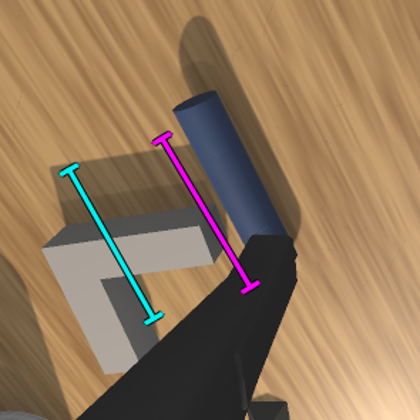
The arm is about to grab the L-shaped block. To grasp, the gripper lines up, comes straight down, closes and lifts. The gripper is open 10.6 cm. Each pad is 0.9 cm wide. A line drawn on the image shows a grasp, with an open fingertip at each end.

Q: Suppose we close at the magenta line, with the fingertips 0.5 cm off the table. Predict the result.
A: It's held firmly, and lifts cleanly.
